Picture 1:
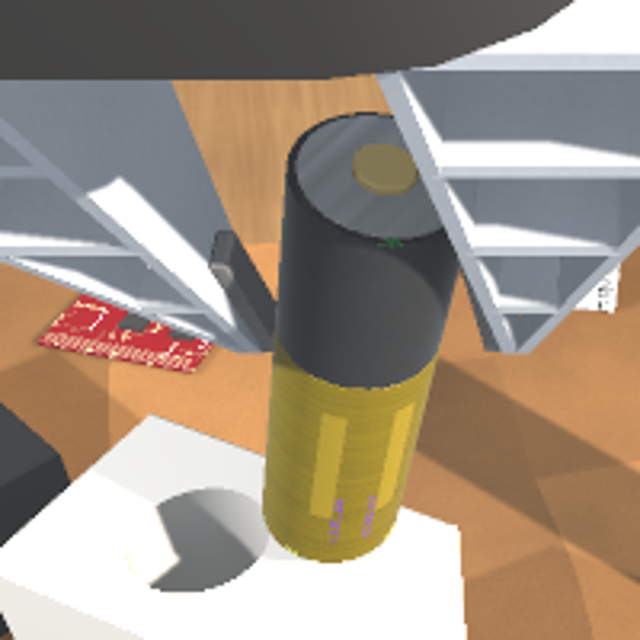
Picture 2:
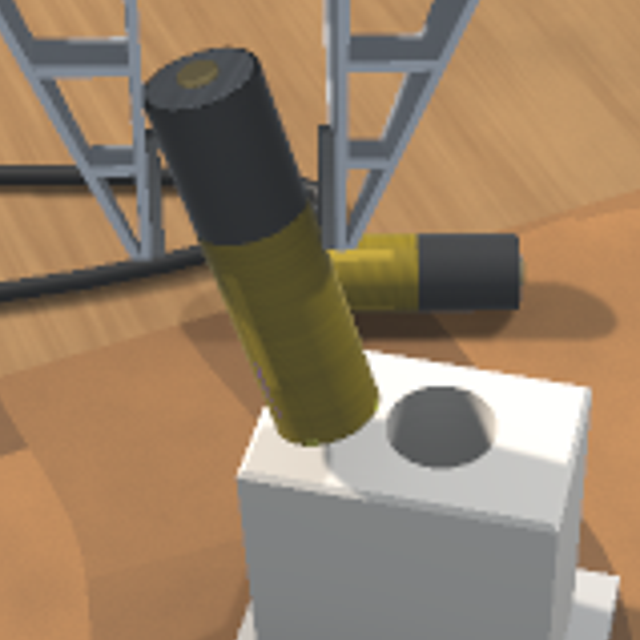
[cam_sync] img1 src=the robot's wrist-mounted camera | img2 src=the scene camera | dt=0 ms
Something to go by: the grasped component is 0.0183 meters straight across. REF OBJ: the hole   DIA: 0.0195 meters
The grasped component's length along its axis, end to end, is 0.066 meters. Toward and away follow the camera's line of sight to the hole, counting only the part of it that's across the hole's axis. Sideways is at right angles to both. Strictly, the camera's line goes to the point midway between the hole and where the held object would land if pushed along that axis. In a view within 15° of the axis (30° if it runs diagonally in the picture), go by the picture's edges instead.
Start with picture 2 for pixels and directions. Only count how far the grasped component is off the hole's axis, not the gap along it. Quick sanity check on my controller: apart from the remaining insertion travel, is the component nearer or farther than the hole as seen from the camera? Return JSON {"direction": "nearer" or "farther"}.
{"direction": "nearer"}
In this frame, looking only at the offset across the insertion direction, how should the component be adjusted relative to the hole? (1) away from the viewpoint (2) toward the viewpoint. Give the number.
1
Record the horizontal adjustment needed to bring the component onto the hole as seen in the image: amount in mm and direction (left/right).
19.2 mm right
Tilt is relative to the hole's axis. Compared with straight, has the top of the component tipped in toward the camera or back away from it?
It has tipped 9 degrees back away from the camera.
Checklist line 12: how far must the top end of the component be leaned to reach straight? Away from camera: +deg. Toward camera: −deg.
-9°
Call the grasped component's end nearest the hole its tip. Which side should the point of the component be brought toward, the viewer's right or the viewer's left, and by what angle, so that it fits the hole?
The viewer's left, 14°
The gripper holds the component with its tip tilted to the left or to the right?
The tip is tilted to the right.
